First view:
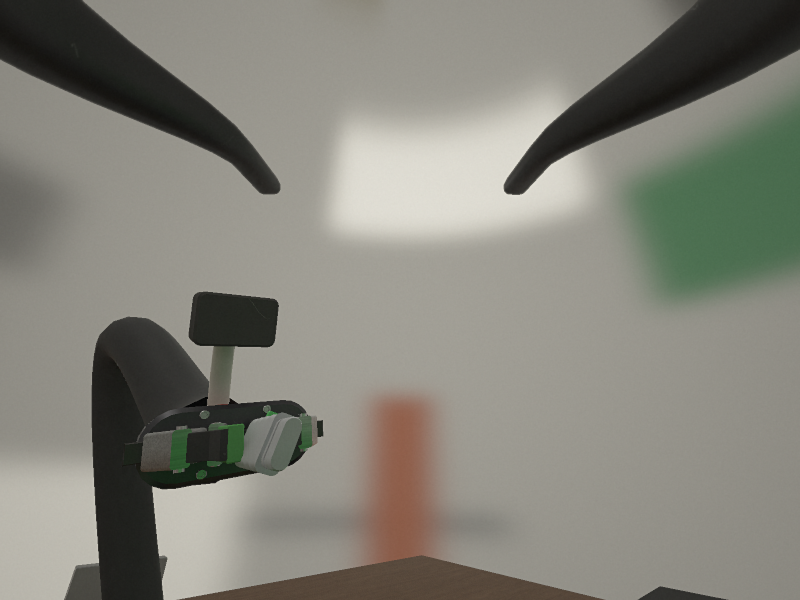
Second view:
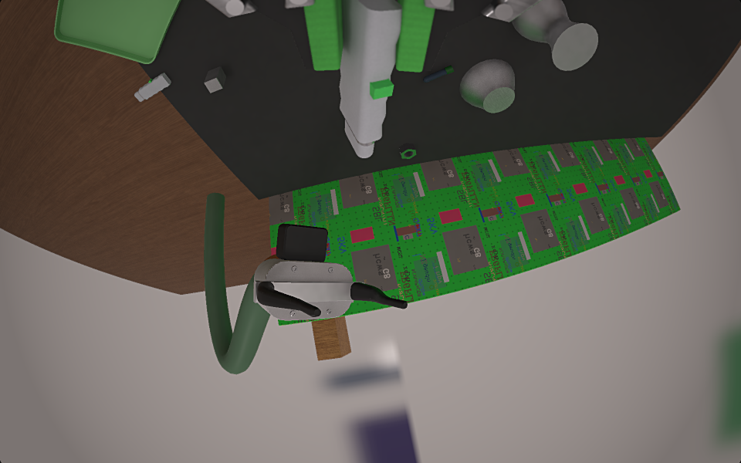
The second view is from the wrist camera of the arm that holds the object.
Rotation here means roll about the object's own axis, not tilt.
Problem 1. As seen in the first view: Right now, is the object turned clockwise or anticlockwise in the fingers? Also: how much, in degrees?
Clockwise, 25 deg
